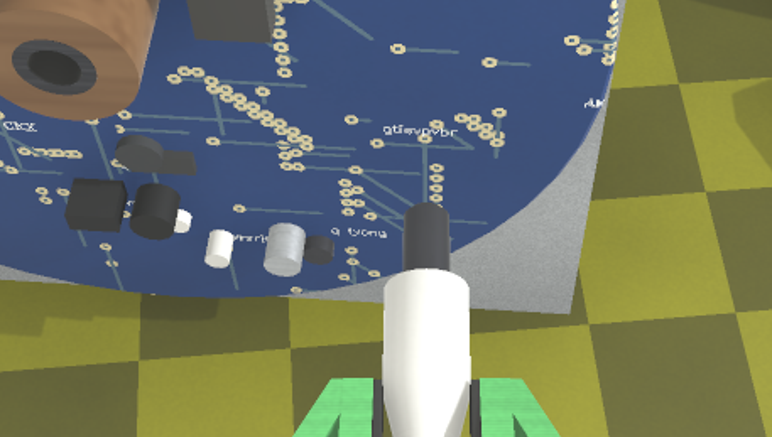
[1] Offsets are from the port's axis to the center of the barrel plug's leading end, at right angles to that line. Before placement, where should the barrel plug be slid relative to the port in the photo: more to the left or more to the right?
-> It should be slid more to the left.
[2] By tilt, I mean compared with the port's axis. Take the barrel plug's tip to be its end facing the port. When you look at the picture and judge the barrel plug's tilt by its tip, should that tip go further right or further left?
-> The tip should go further right.
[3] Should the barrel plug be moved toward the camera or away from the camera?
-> toward the camera
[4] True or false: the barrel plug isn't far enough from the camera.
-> False
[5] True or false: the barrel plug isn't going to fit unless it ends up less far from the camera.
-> True
